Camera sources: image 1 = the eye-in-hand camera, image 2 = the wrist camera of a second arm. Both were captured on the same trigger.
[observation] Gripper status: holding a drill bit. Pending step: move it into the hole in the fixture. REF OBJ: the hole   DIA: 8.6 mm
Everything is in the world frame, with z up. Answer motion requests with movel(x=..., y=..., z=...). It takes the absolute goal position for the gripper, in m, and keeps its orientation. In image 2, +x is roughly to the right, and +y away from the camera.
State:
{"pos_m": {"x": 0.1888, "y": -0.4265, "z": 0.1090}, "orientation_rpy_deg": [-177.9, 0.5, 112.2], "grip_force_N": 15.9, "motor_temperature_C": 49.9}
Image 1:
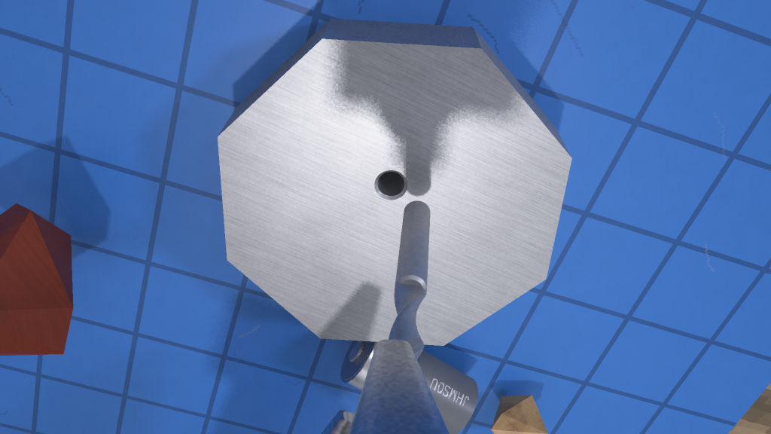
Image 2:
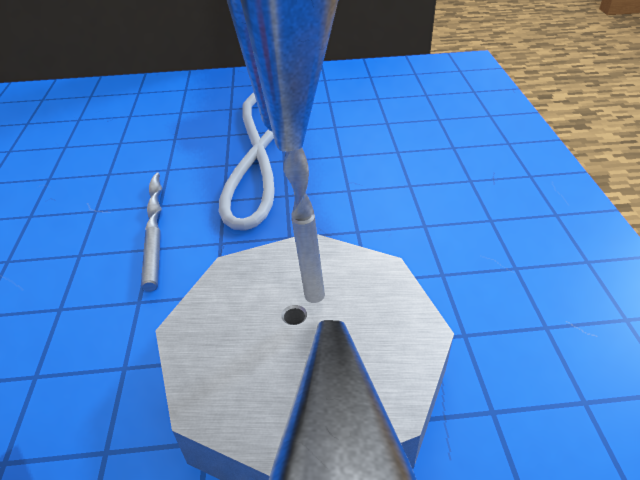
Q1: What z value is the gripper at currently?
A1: 0.1090
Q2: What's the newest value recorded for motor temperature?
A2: 49.9 C
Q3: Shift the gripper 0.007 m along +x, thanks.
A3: movel(x=0.1958, y=-0.4265, z=0.1090)
